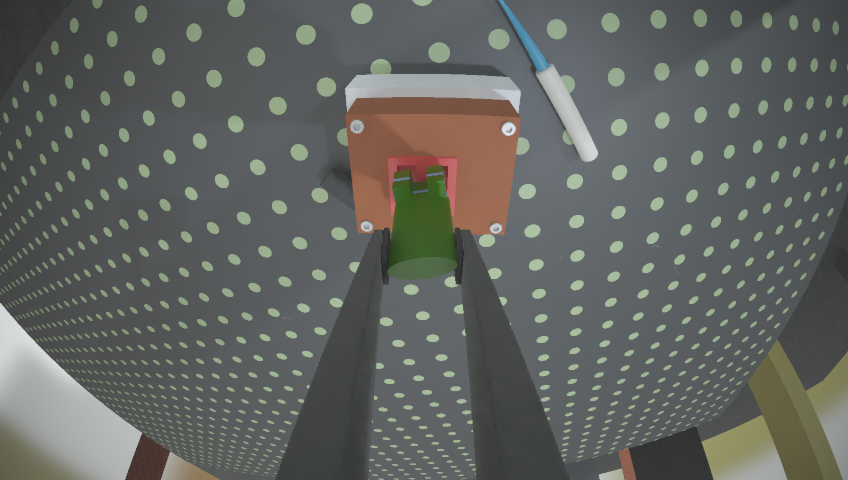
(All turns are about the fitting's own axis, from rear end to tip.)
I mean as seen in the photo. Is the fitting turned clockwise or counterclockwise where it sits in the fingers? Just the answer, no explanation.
Counterclockwise

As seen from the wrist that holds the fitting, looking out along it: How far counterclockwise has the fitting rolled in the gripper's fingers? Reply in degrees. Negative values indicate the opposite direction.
9

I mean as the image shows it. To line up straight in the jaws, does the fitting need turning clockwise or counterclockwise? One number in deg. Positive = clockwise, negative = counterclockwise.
9

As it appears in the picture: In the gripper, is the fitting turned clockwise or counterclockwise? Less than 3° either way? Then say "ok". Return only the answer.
Counterclockwise
